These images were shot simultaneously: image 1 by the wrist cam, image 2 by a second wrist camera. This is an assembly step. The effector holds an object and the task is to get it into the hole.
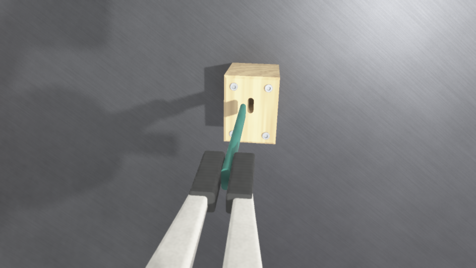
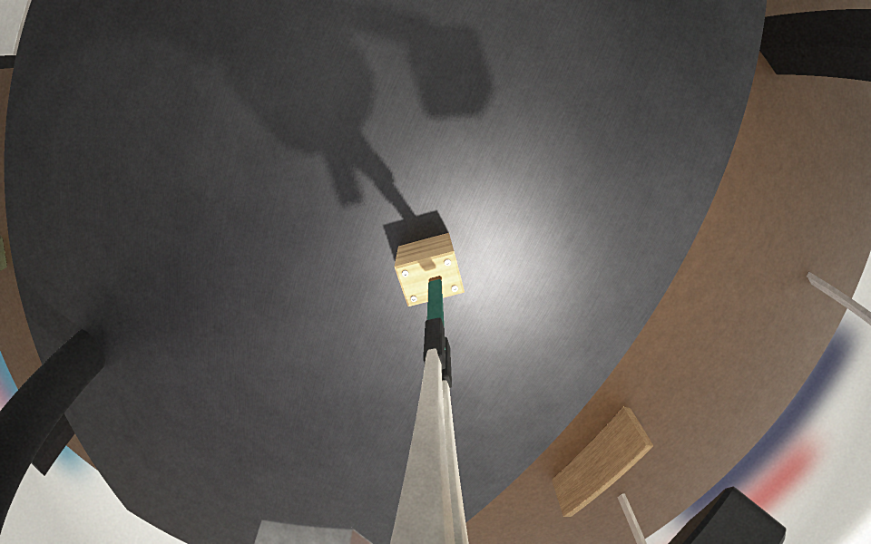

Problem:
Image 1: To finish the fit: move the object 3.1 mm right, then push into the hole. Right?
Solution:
Not yet. Swing the object's back end 2.0° to the near side, pivoting on its tip. Then make that move, and guide it straight in.
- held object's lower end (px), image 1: [243, 111]
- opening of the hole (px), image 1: [250, 105]
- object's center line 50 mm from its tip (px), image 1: [231, 157]
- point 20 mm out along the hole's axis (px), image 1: [247, 117]
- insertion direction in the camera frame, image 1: [0.10, -0.37, 0.92]
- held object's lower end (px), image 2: [435, 282]
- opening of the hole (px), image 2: [435, 279]
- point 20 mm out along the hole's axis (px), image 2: [436, 294]
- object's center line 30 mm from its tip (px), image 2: [435, 308]
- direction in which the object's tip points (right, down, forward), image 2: [-0.01, -0.41, 0.91]
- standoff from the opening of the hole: 11.0 mm
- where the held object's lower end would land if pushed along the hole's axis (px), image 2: [434, 274]
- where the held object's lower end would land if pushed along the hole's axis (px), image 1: [244, 105]

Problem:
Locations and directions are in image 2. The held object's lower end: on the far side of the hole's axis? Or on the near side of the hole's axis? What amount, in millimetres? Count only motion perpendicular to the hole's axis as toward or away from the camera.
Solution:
near side, 3.1 mm

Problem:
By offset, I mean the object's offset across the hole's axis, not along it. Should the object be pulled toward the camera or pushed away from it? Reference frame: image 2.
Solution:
pushed
